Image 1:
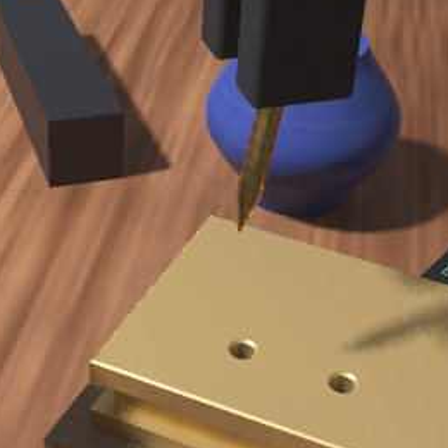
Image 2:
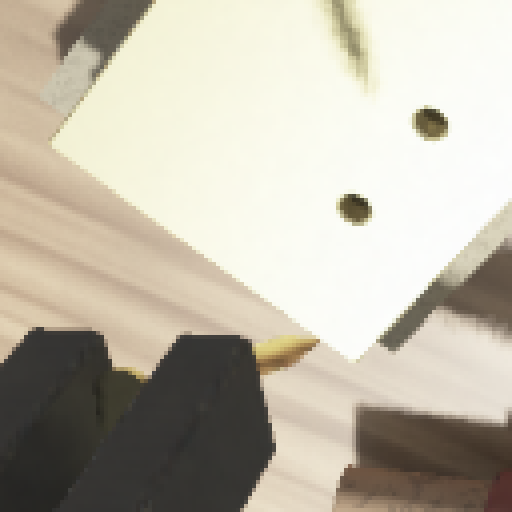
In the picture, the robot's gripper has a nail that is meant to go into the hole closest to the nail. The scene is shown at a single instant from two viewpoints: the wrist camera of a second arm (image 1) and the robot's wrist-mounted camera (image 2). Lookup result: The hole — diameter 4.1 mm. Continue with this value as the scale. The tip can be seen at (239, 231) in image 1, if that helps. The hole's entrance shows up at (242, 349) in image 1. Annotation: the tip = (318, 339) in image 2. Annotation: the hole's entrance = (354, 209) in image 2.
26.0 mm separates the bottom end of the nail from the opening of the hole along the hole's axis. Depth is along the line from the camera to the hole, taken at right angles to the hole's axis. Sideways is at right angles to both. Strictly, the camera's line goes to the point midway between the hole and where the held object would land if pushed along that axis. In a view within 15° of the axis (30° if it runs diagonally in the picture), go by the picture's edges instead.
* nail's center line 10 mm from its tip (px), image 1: (255, 166)
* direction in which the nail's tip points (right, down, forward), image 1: [-0.24, 0.96, 0.17]
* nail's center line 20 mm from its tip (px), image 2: (201, 380)
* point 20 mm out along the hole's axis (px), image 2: (306, 287)
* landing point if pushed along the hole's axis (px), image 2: (378, 233)
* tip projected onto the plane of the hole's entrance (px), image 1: (228, 363)

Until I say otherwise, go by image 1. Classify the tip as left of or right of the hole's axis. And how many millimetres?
2.2 mm left

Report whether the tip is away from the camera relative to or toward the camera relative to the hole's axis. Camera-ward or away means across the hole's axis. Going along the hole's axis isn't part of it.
toward

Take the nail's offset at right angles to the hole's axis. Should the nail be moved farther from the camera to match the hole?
Yes

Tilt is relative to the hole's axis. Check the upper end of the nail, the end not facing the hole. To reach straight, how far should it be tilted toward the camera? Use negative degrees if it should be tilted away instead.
23.8°

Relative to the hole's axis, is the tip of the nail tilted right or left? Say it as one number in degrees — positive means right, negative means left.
-9.0

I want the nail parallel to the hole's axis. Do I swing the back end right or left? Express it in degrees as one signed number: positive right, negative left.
-9.0
